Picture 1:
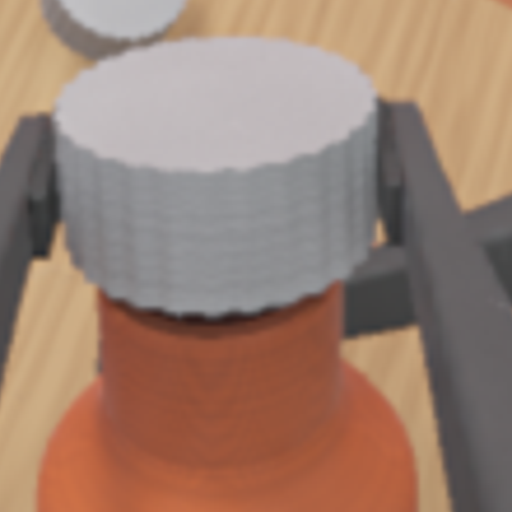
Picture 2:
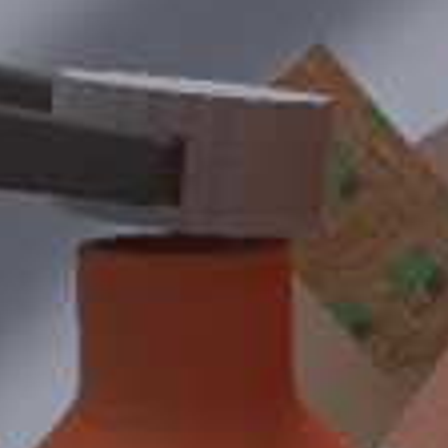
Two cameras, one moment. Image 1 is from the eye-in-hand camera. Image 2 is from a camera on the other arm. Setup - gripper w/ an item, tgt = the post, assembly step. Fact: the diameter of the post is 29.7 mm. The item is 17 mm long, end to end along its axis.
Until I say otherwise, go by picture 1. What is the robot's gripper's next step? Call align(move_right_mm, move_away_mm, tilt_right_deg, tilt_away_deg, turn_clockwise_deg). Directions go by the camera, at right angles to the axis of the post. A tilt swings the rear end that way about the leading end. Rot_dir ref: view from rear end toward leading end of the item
align(-0.7, -0.4, 0, -7, 0)
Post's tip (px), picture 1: [217, 258]
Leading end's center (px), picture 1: [221, 226]
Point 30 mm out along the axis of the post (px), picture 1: [206, 39]
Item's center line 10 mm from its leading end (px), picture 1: [218, 150]
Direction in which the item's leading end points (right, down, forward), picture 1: [0.03, 0.96, 0.27]
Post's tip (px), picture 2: [183, 241]
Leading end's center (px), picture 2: [183, 210]
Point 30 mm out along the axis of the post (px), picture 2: [179, 17]
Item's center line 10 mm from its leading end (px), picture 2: [190, 136]
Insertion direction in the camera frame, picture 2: [0.02, 0.99, 0.11]
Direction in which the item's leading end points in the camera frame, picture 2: [-0.10, 0.98, 0.17]
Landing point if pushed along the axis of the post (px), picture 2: [184, 242]
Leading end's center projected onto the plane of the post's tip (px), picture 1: [222, 256]
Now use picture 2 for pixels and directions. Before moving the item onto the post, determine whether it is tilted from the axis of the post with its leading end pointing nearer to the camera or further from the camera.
Further
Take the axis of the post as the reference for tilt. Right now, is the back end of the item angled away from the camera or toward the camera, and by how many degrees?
Toward the camera, 3 degrees
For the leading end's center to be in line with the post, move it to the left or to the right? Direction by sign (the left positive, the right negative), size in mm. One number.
0
